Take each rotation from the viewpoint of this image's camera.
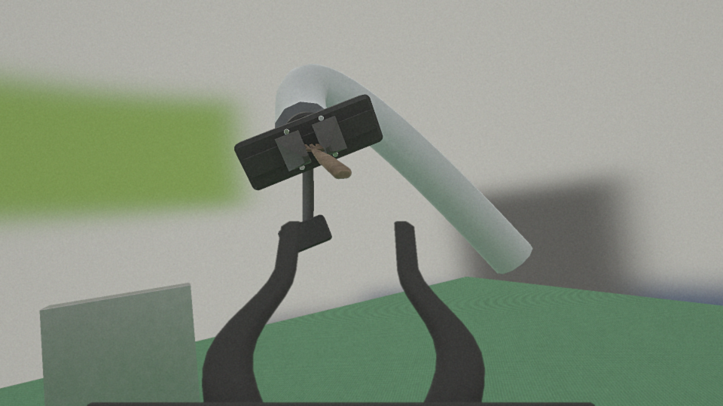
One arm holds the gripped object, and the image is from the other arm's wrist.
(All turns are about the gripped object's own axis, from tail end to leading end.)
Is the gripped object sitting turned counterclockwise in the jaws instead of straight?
no
